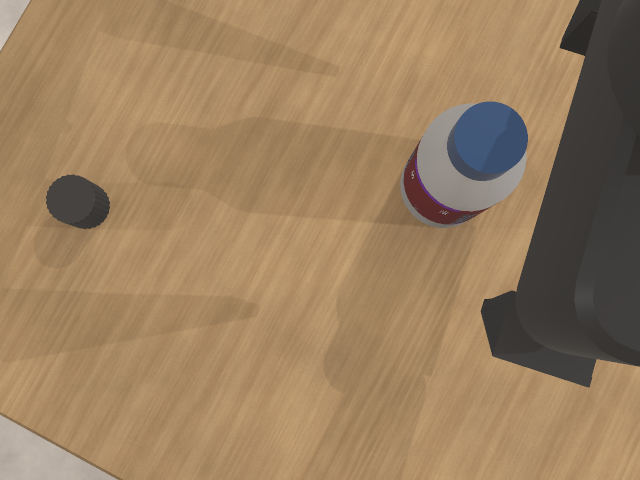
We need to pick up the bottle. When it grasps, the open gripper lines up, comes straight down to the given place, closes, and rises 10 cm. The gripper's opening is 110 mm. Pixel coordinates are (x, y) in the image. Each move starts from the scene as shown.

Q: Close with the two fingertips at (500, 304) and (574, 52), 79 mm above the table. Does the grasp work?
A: No

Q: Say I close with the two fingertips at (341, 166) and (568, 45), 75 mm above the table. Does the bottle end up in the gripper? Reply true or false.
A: false

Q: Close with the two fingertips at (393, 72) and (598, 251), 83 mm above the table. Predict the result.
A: It's held firmly, and lifts cleanly.

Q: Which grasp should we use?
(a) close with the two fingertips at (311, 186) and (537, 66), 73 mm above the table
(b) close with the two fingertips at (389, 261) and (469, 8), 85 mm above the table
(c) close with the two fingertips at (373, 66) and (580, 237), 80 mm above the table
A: (c)

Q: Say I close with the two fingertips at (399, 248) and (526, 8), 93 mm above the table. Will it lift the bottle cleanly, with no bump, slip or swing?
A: Yes.

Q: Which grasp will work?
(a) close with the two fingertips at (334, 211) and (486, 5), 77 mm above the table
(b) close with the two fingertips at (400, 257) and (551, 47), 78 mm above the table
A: (b)

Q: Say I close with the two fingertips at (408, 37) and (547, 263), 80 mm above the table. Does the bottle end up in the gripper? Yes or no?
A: Yes

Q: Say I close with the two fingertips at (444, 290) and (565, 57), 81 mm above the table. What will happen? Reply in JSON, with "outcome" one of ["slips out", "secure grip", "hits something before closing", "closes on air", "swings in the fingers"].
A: {"outcome": "slips out"}
